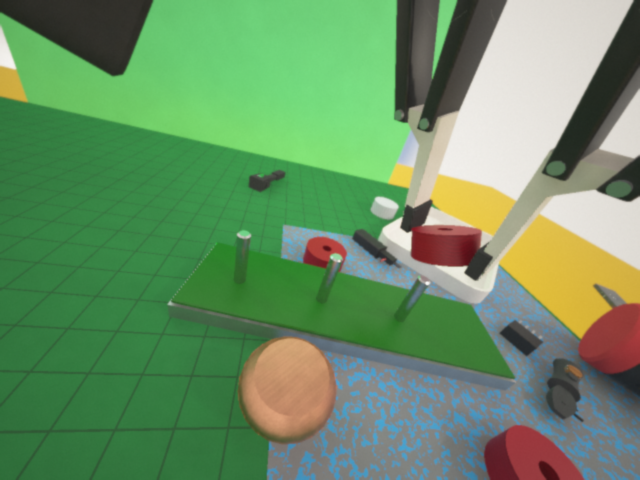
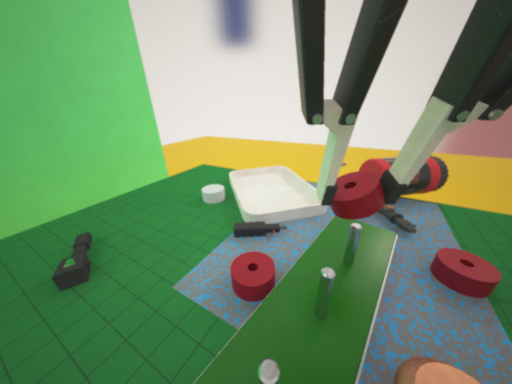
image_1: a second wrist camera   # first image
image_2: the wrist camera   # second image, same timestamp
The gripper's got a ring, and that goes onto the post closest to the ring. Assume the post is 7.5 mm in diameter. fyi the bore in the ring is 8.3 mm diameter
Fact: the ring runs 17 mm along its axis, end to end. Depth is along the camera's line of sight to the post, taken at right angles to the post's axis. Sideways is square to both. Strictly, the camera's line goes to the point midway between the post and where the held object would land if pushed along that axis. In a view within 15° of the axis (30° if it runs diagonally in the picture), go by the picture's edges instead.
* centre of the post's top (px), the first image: (424, 278)
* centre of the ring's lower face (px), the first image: (442, 257)
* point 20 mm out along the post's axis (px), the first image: (442, 252)
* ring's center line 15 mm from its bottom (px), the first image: (444, 232)
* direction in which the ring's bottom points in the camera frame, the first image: [0.04, 0.98, 0.20]
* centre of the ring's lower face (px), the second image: (356, 203)
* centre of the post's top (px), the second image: (356, 225)
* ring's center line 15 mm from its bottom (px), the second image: (350, 186)
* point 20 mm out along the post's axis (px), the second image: (362, 201)
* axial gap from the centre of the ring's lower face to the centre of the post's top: 14.9 mm
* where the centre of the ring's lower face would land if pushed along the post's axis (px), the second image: (352, 220)
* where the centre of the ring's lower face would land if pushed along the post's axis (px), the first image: (430, 276)
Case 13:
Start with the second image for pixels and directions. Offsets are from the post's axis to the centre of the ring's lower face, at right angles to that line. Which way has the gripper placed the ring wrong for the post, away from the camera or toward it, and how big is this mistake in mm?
Away from the camera, 5.4 mm.
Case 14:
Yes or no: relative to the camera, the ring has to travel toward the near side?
Yes
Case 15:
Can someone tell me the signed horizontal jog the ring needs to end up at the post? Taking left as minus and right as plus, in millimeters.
+3.1 mm
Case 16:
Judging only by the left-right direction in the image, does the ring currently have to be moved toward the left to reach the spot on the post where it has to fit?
No
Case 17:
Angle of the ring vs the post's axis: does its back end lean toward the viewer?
yes
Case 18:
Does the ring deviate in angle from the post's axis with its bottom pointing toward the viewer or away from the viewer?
away
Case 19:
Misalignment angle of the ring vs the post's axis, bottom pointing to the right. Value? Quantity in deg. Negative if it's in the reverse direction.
23
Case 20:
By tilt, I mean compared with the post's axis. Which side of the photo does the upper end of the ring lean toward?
The left.
